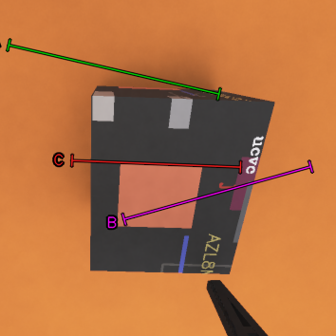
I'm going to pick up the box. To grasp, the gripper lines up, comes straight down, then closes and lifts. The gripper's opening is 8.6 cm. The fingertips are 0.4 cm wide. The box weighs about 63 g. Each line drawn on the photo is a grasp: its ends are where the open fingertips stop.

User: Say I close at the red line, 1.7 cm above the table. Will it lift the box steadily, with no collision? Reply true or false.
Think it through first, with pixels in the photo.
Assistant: Open fingertips: (72, 160) and (240, 167)
Way in: clear.
The fingers overlap it by 4.4 cm from their tips.
Width at the pads: 5.9 cm
Once gripped, the pads press on it head-on.
Weight: about 63 g
Center of mass: (158, 172), 0.1 cm horizontally from the middle of where it's gripped
The pads can hold that.
Answer: true
